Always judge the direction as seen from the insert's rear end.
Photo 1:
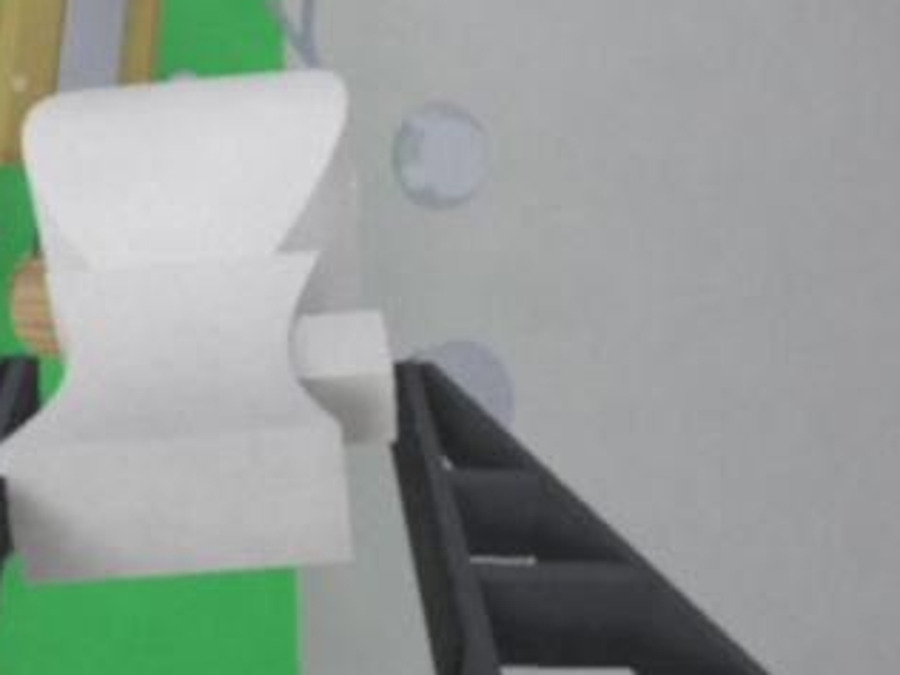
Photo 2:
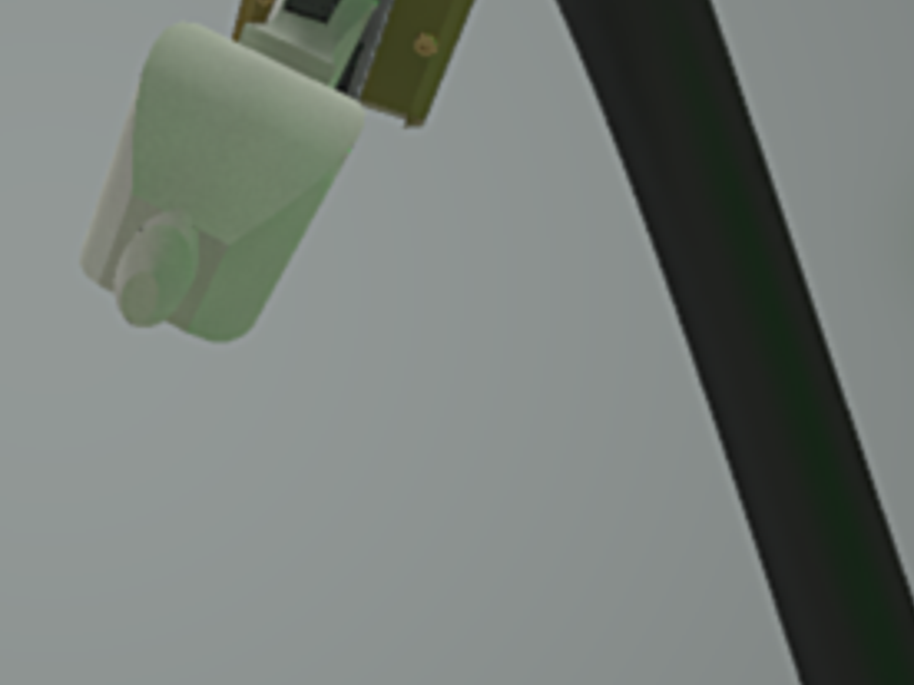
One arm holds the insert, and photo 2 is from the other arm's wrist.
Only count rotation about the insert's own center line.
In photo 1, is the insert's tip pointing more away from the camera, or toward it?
away
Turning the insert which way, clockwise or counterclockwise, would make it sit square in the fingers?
clockwise
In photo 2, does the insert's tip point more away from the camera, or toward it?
toward
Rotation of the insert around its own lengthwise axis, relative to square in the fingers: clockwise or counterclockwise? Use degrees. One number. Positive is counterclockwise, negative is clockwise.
8
